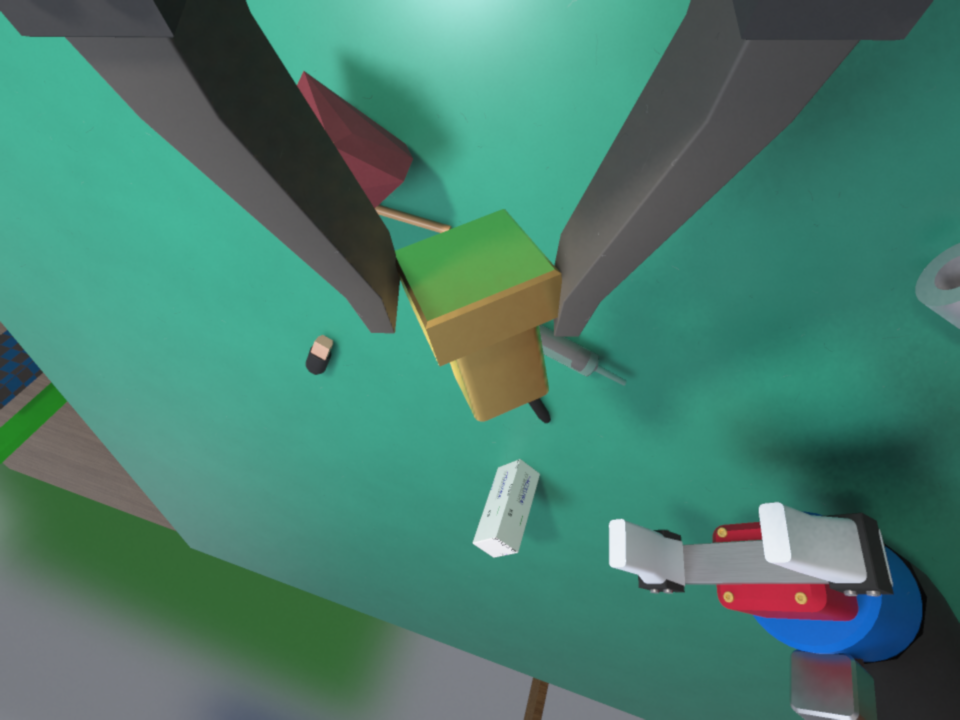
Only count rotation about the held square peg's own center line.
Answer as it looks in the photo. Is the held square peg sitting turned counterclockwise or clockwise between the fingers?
counterclockwise
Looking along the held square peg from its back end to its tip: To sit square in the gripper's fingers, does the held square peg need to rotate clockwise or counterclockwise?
clockwise
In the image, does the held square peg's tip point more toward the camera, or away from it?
away
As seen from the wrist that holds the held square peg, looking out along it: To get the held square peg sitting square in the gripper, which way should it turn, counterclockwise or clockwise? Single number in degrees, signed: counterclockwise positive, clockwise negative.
-23
